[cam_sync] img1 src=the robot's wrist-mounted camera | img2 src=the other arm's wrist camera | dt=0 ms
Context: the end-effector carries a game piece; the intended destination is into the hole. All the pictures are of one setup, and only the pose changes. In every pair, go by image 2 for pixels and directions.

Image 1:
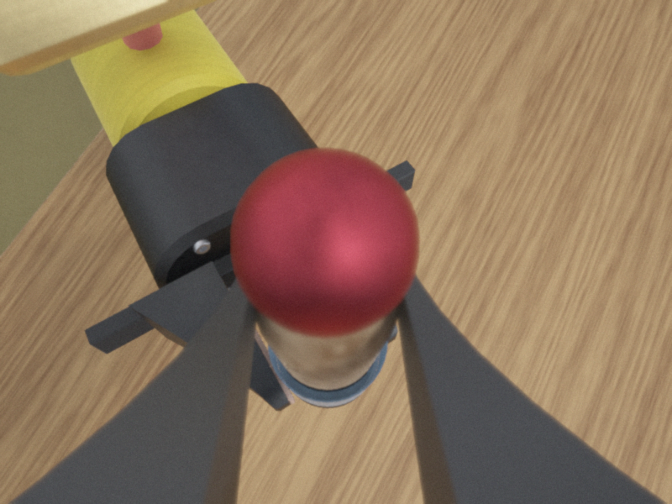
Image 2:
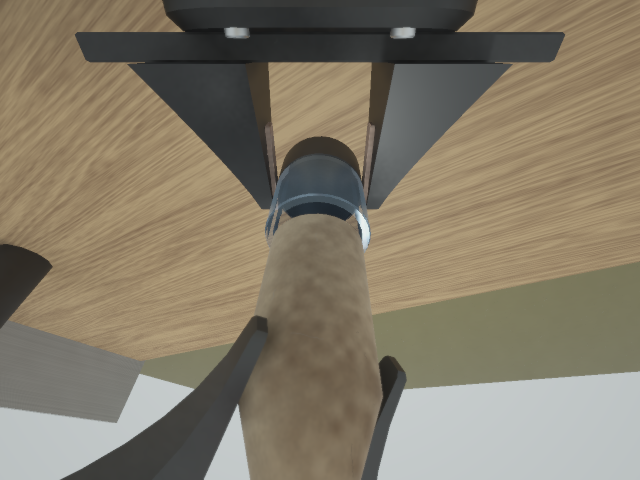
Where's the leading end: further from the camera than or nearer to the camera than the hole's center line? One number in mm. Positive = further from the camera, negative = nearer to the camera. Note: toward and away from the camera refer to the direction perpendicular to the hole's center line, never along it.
0.0
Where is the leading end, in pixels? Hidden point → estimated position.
(317, 248)

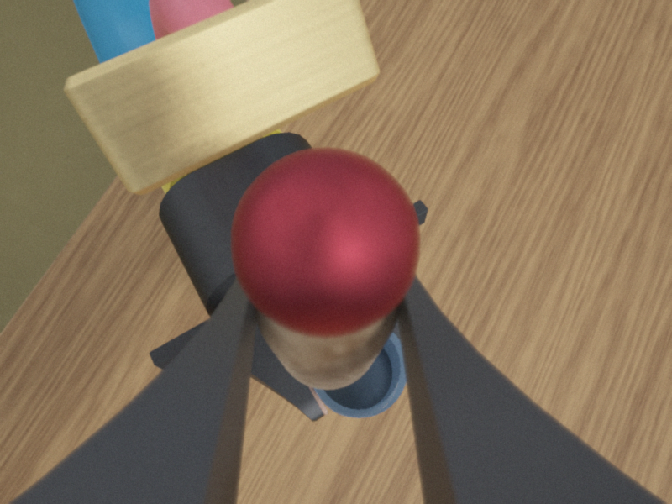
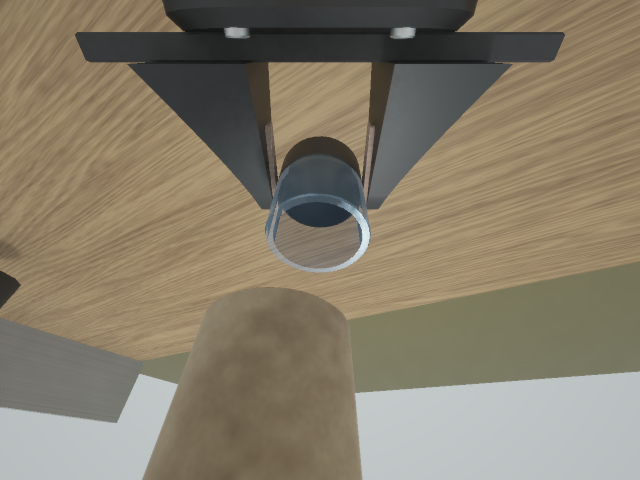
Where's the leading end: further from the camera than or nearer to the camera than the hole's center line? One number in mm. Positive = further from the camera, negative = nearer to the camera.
-7.1
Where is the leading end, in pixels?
(278, 329)

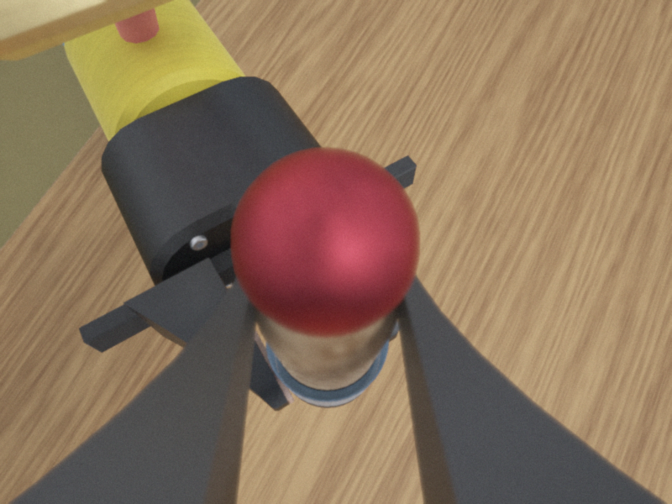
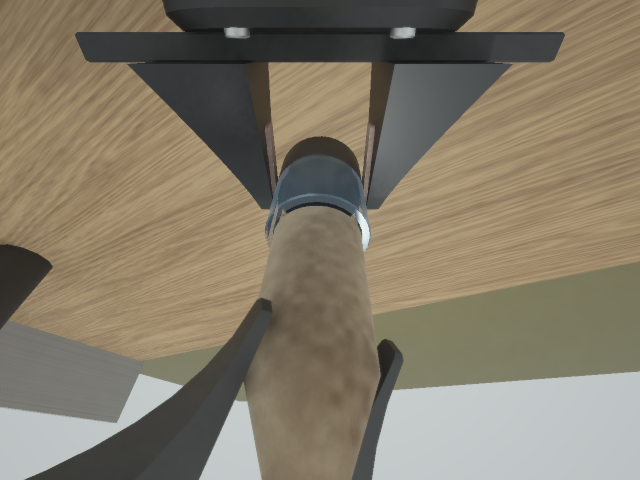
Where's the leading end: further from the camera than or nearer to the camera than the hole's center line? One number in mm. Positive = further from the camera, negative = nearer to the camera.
0.0
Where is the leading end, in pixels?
(317, 240)

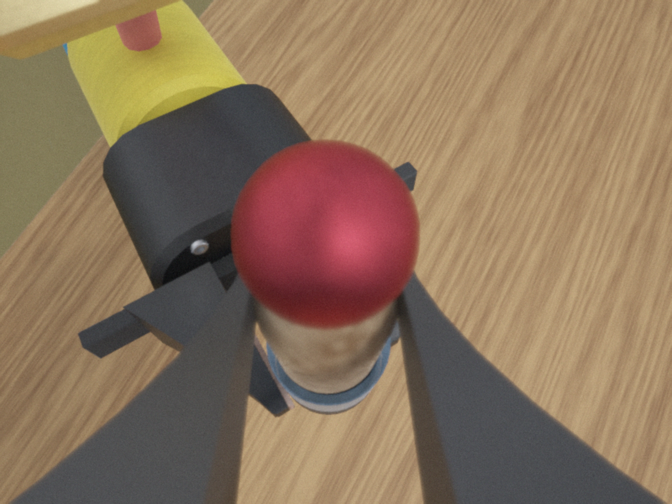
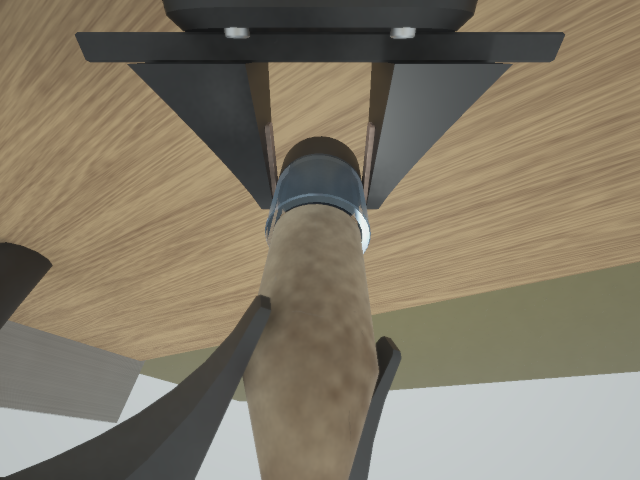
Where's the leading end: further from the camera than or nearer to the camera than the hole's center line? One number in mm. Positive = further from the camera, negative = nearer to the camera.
-0.1
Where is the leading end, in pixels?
(316, 239)

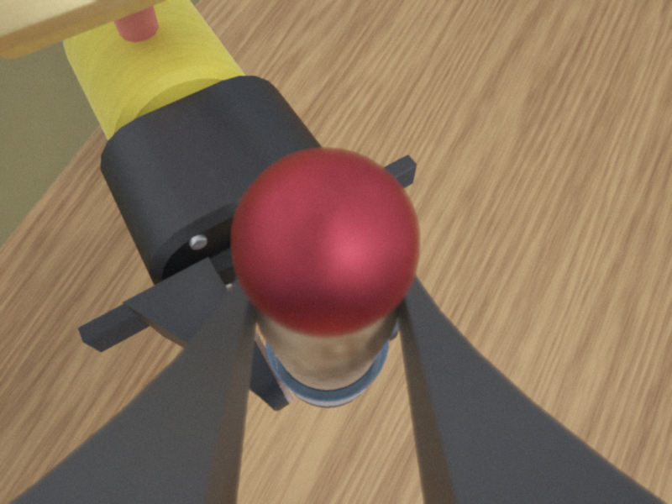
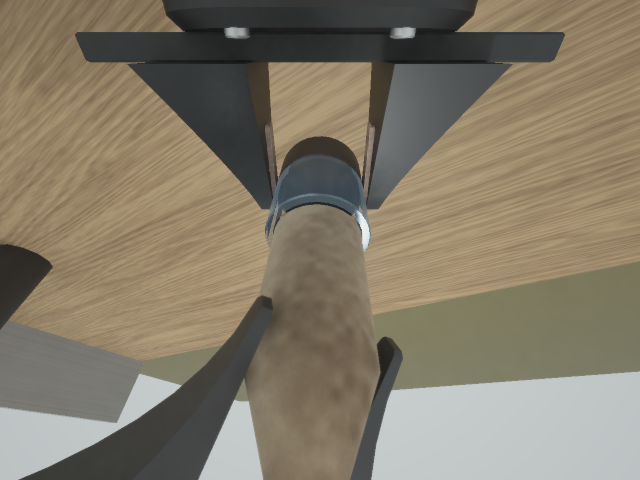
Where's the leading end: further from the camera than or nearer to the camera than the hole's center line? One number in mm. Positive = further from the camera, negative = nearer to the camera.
0.0
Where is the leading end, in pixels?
(317, 239)

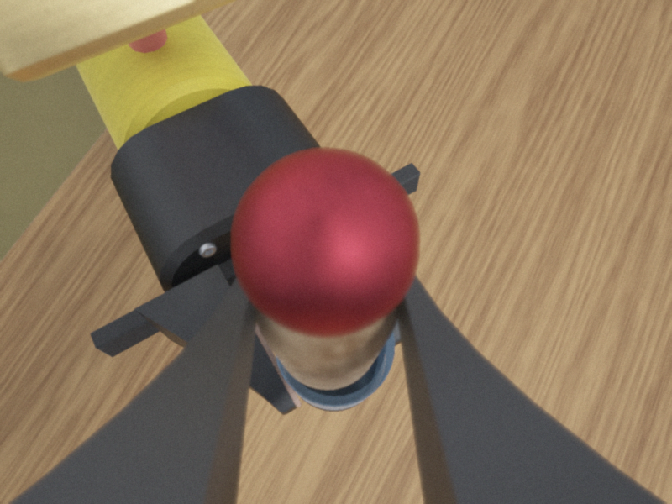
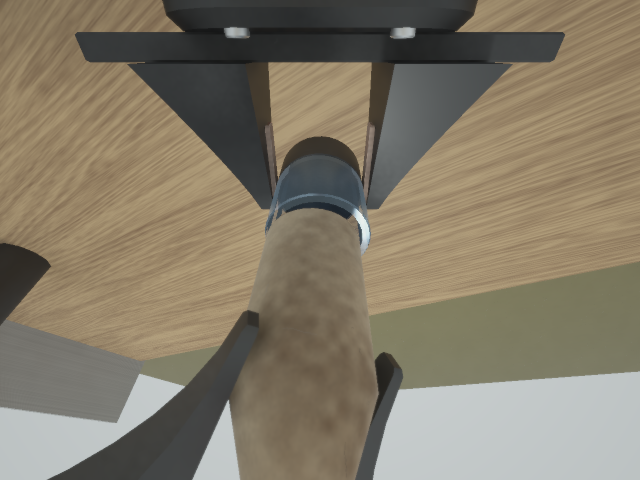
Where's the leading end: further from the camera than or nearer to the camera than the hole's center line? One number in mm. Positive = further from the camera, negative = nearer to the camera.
-1.7
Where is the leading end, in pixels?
(312, 244)
